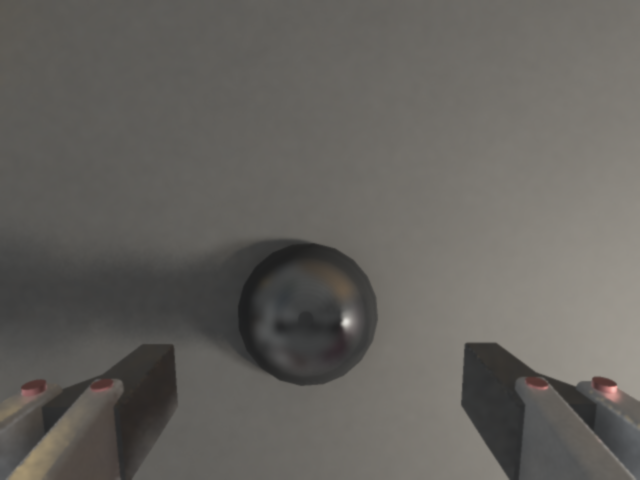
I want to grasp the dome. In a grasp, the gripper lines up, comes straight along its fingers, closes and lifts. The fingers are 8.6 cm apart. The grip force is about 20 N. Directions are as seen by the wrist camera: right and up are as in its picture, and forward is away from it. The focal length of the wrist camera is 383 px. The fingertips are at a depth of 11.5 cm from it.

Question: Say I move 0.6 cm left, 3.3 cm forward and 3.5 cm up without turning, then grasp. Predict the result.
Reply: It slips out of the fingers as they lift.
